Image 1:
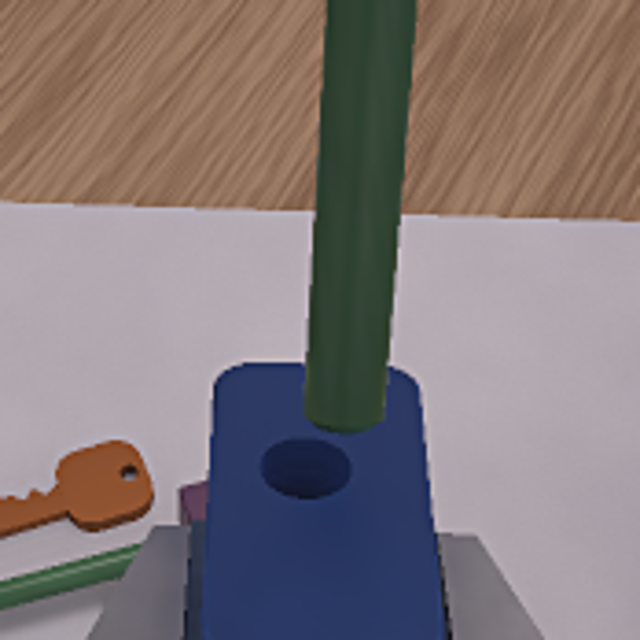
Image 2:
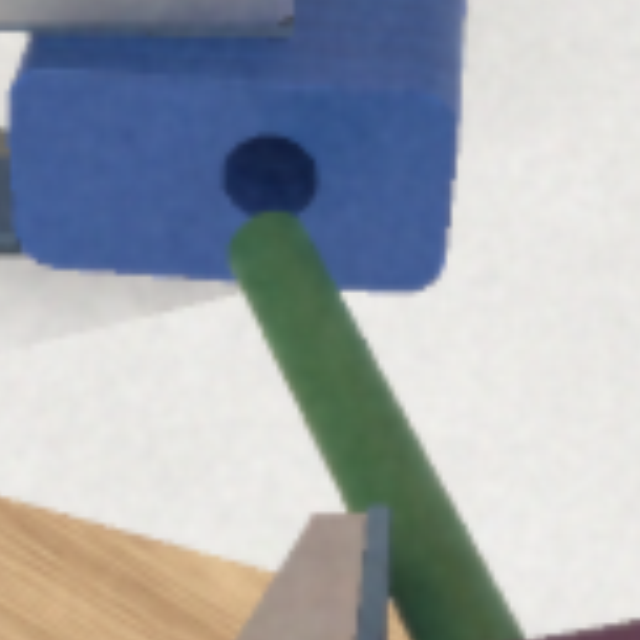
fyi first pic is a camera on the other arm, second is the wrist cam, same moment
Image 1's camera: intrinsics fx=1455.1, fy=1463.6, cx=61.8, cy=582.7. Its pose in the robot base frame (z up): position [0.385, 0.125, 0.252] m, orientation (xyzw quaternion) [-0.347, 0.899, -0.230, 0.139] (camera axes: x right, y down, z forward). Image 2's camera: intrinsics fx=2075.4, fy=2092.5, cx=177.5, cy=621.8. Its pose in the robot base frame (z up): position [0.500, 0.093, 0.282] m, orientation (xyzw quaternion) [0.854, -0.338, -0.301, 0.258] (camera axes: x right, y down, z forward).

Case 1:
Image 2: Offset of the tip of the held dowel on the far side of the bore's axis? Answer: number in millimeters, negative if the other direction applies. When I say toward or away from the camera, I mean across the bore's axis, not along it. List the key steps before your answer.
Image 2: tip at x=264, y=242, bore at x=270, y=178
Image 1: tip at x=342, y=424, bore at x=305, y=467
Let g be the gap along the axis, d the offset away from image 2's camera, and s the offset to the right in image 2
s ≈ 0.4 mm
In image 2 it looks 4.1 mm out along the axis: 0.53 g + 0.85 d = 4.1
In image 1 it looks 3.2 mm out along the axis: 0.74 g - 0.03 d + 0.67 s = 3.2
Solving: g = 4.1 mm, d = 2.3 mm
Final answer: 2.3
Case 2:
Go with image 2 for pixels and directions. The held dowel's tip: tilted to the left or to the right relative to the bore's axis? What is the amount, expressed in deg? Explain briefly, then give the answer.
Tip at x=264, y=242
30 mm back along its center line: x=412, y=532
If it were straight, that would be at x=215, y=540
The difference has a component of 193.9 px to the right
At about 17.66 px/mm, that's 193.9 / 17.66 = 11.0 mm
Its tail end leans asin(11.0 / 30) = 22° that way, so its tip points to the left
Final answer: left, 22°
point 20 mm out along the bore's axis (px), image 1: x=325, y=228
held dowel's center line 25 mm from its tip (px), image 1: x=368, y=43
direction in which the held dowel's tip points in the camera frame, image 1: [0.02, 0.91, 0.42]
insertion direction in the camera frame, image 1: [0.06, 0.69, 0.72]
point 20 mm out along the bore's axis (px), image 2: x=240, y=356
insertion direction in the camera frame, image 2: [0.12, -0.69, 0.72]
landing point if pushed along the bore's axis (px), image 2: x=270, y=208
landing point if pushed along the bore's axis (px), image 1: x=338, y=467
